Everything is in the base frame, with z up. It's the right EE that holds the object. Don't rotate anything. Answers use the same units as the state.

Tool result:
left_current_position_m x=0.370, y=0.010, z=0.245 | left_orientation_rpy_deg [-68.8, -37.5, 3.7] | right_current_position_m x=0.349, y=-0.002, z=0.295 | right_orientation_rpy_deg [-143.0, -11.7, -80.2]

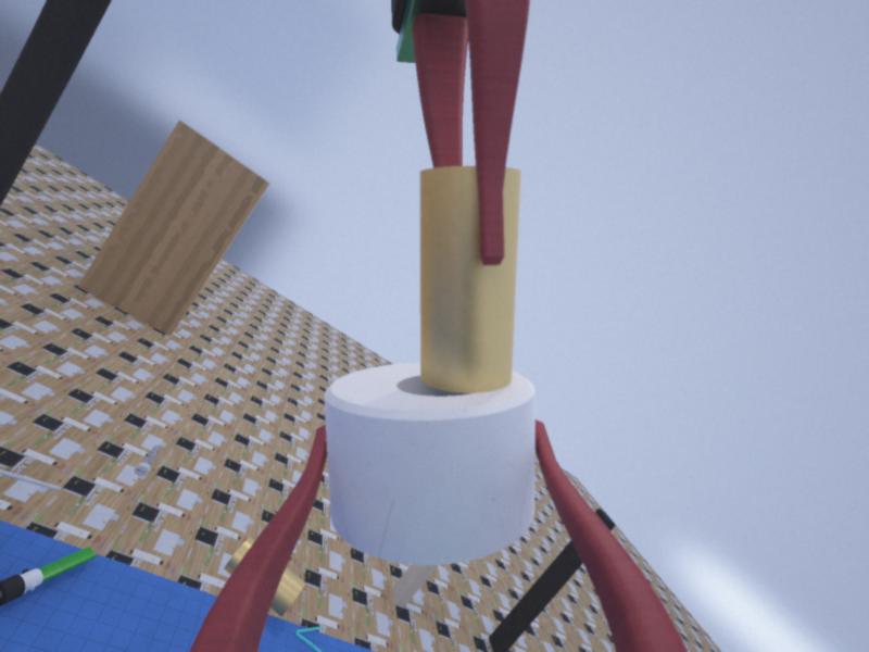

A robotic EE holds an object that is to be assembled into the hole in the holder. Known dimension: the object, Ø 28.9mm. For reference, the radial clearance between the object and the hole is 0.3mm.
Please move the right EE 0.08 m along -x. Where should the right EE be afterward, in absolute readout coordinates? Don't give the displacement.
x=0.269, y=-0.002, z=0.295
